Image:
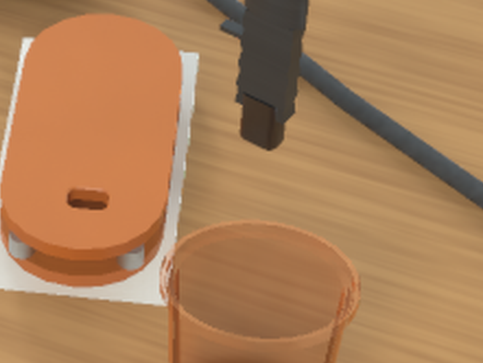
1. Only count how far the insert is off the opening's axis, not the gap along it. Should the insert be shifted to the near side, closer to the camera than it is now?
No

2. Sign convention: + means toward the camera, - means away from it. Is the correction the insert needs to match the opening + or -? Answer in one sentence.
The correction is -.

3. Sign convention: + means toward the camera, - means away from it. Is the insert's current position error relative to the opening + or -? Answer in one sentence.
The error is +.

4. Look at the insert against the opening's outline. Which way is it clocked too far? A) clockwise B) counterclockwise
A

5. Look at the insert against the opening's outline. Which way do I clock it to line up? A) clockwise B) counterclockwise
B

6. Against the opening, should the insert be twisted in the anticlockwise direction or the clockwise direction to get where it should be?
anticlockwise

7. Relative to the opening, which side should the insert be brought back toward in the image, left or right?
Left

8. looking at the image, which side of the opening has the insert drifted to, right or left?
right
